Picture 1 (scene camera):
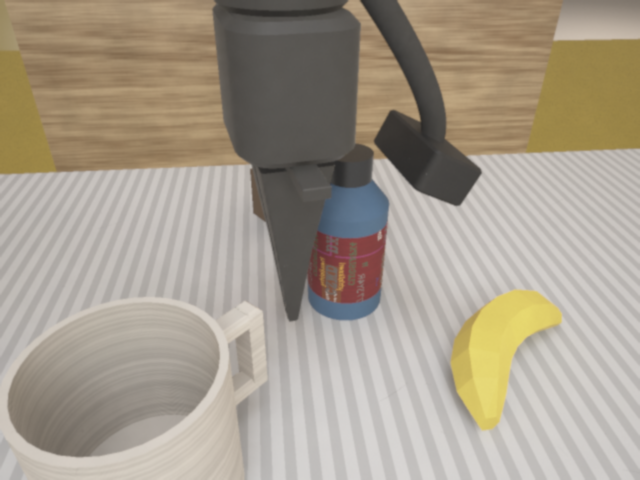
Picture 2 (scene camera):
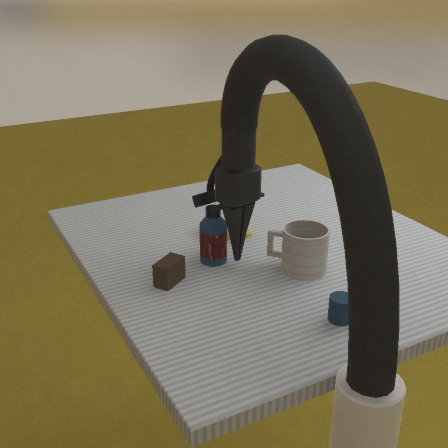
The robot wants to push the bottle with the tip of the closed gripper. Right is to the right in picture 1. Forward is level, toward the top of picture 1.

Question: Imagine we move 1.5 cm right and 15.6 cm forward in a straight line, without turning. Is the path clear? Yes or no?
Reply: No
